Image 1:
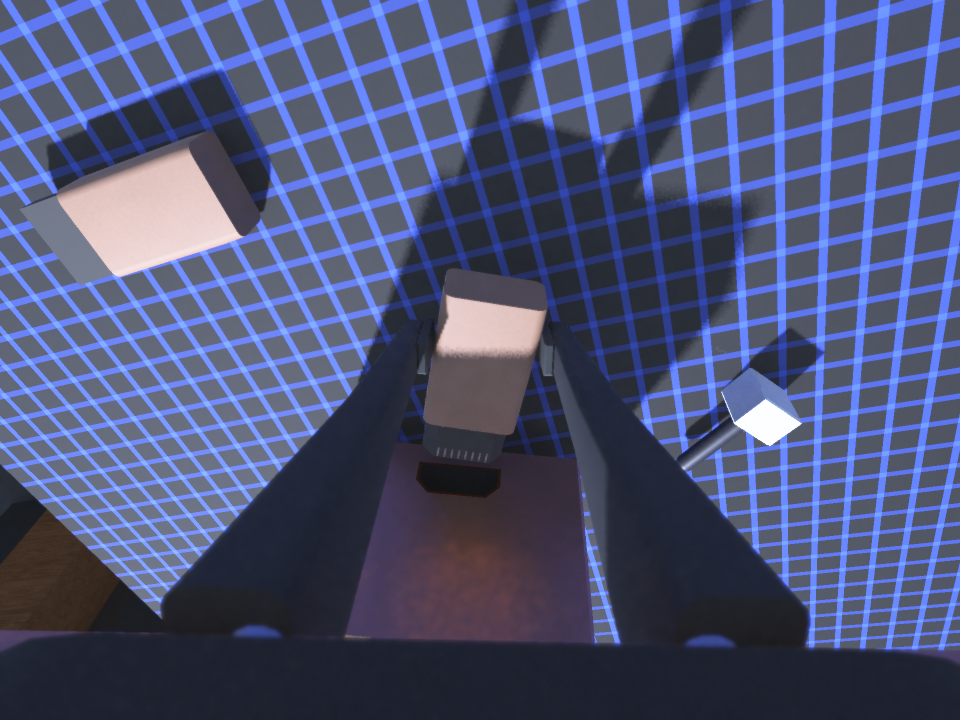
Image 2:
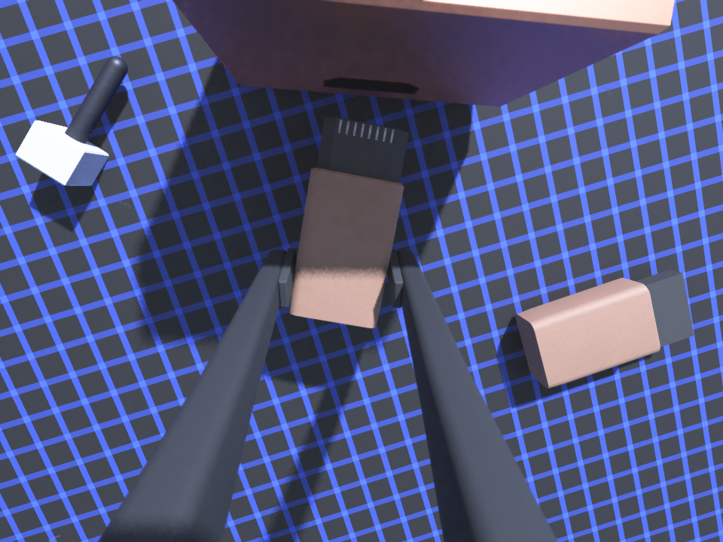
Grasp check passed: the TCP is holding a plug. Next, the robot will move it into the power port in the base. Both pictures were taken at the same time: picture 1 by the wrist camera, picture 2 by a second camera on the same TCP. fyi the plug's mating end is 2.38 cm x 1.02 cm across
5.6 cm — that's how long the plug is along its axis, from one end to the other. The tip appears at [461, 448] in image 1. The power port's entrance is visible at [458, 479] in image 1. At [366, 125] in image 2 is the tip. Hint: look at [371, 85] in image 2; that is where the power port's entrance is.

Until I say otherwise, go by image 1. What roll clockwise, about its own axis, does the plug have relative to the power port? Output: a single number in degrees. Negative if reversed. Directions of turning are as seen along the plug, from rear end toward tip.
-3

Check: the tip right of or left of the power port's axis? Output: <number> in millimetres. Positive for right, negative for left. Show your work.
Tip at [461, 448], power port at [458, 479]
Gap along the axis ≈ 9.8 mm
Pushed straight in, it lands at [460, 470]
Its miss has a component of 1.6 px right
Scale that way ≈ 3.23 px/mm
Offset = 1.6 / 3.23 = 0.5 mm
=> 0.5

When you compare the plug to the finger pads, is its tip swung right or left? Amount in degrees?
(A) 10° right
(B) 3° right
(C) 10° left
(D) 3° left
C

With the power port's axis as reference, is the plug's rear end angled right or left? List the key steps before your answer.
Tip at [461, 448]
50 mm back along its center line: [491, 308]
If it were straight, that would be at [469, 306]
The difference has a component of 22.8 px right
At about 3.94 px/mm, that's 22.8 / 3.94 = 5.8 mm
Its rear end leans asin(5.8 / 50) = 7° that way, so its tip points left
=> right

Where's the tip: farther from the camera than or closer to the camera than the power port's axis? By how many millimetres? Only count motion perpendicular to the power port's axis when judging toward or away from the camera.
farther, 3.9 mm

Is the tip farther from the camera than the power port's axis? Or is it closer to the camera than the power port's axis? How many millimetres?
farther, 3.9 mm
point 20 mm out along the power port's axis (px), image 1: [460, 432]
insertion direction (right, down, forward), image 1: [-0.05, 0.81, 0.58]
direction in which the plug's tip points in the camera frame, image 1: [-0.17, 0.80, 0.58]
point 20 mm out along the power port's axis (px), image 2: [366, 161]
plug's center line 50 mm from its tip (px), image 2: [336, 296]
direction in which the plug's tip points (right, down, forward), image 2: [0.18, -0.97, -0.17]
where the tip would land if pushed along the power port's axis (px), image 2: [369, 88]
